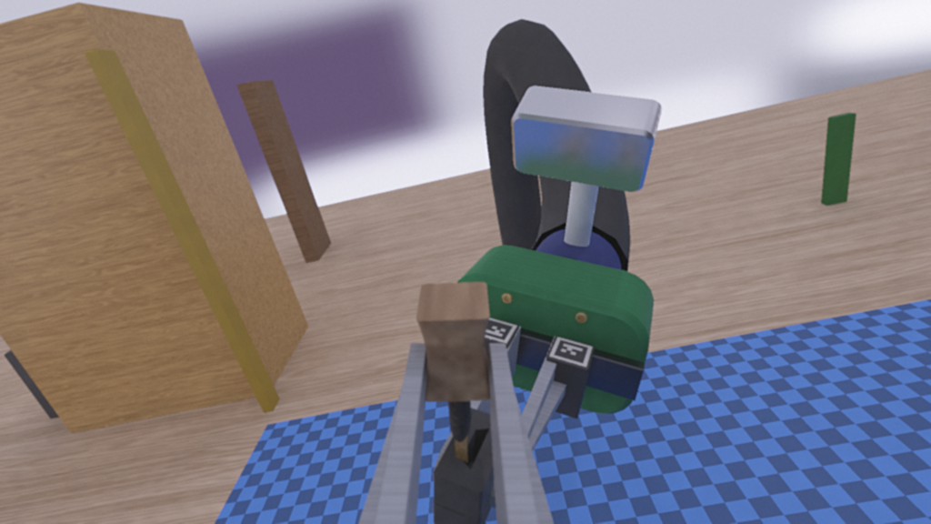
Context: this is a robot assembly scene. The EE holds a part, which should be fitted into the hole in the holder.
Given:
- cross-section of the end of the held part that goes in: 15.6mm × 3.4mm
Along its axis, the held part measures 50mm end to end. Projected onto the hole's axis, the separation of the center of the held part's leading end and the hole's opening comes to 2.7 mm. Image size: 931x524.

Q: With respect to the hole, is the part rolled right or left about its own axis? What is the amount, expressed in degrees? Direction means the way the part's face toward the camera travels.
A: right, 23°

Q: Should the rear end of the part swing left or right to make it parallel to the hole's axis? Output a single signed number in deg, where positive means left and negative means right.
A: -5

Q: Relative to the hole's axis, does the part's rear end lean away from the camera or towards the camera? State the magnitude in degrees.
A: away, 1°

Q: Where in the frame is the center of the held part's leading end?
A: (461, 442)

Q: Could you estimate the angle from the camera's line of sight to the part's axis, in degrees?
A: 42°

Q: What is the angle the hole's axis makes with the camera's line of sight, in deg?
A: 40°

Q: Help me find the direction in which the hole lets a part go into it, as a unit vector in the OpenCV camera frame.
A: [-0.04, 0.88, 0.48]

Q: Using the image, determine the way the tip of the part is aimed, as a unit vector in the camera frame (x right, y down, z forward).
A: [0.04, 0.89, 0.46]

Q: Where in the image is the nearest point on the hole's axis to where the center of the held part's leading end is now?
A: (475, 439)

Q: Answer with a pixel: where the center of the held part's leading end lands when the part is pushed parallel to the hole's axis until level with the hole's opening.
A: (461, 448)

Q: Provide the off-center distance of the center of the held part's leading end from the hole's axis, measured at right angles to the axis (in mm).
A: 4.1 mm
